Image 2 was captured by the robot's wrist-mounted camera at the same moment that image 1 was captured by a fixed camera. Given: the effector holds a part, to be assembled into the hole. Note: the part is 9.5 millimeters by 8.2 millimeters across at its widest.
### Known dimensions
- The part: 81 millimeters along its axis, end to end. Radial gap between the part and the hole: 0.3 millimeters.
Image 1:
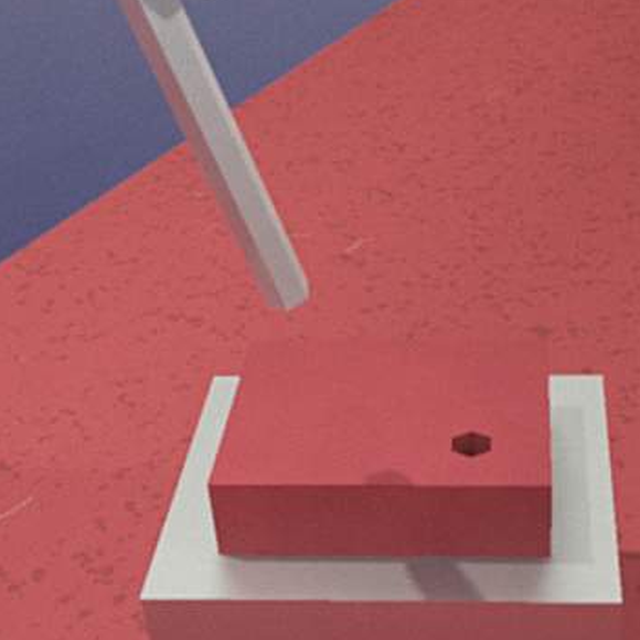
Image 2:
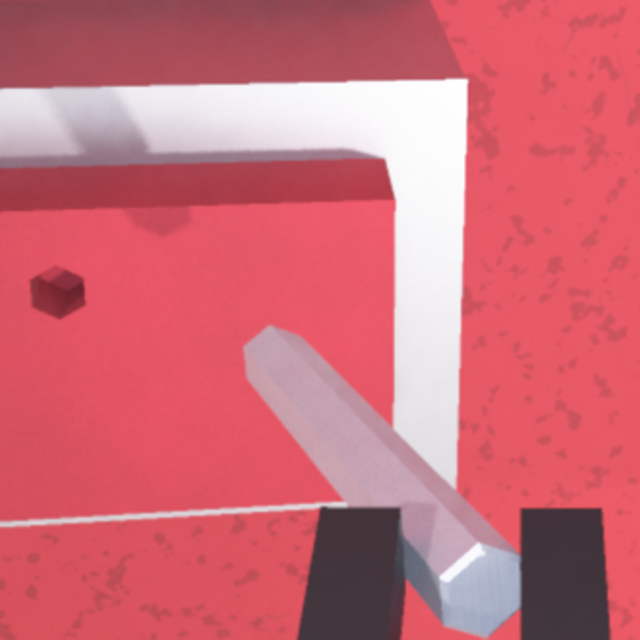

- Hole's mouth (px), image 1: (471, 444)
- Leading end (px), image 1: (289, 297)
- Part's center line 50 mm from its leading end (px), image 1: (191, 88)
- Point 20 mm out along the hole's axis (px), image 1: (469, 368)
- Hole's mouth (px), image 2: (57, 292)
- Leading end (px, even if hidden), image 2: (272, 355)
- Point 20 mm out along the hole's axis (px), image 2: (42, 349)
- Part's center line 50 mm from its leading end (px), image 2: (381, 477)
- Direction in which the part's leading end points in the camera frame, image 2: [-0.36, -0.12, 0.92]
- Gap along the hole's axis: 43.1 mm
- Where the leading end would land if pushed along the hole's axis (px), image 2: (268, 233)
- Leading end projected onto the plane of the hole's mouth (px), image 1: (308, 469)

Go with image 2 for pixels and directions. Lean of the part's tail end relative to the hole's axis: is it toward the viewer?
Yes

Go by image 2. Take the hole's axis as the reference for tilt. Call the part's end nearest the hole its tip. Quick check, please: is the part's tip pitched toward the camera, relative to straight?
No

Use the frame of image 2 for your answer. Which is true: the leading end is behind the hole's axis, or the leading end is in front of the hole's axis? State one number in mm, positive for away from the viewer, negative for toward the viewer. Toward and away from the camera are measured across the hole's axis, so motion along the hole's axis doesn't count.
-14.8

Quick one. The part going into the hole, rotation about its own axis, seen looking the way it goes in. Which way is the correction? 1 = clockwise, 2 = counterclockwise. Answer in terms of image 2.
1

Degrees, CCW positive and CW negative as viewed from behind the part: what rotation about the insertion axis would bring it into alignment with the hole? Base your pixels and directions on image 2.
-3°

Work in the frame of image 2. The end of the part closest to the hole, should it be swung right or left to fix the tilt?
It should be swung right.

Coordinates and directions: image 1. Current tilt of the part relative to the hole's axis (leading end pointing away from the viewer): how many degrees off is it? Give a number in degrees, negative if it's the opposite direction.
+10

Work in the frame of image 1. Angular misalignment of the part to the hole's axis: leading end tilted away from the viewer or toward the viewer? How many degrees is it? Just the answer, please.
Away, 10°
